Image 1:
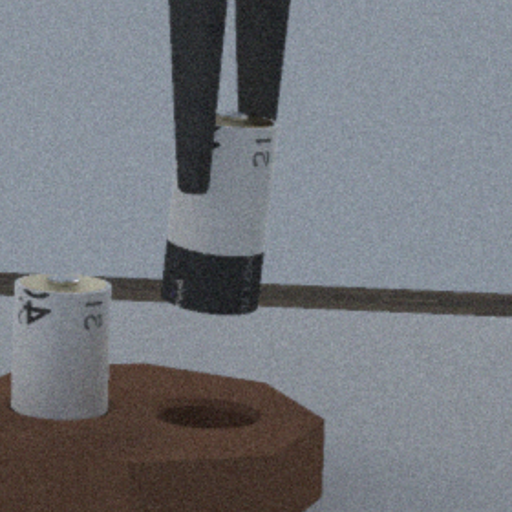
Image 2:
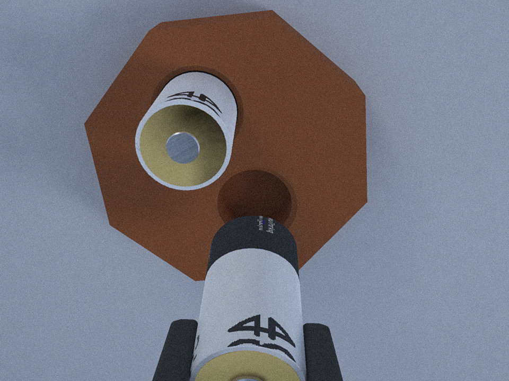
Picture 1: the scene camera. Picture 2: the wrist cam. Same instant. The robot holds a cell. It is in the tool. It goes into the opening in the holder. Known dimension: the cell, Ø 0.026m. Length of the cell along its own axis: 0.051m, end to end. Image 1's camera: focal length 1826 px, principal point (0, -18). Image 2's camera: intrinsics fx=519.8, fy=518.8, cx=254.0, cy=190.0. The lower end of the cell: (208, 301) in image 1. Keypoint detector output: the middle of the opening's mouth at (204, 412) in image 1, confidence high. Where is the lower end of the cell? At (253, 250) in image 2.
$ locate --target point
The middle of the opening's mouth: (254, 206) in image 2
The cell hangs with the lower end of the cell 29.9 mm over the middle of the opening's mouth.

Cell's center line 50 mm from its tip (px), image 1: (230, 118)
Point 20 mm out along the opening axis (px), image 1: (207, 338)
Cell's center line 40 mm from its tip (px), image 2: (249, 353)
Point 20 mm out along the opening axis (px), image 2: (253, 234)
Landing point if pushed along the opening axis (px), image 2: (255, 206)
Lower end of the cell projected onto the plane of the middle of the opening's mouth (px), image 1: (205, 412)

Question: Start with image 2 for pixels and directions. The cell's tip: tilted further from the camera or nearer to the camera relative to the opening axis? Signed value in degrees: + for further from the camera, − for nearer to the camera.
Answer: -5

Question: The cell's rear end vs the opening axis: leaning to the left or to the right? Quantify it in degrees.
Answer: Left, 1°

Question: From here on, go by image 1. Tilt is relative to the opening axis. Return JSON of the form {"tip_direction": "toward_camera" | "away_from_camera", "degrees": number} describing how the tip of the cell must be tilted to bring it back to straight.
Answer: {"tip_direction": "toward_camera", "degrees": 3}

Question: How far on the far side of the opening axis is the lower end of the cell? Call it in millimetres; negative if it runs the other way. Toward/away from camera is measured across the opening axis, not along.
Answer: +0.2
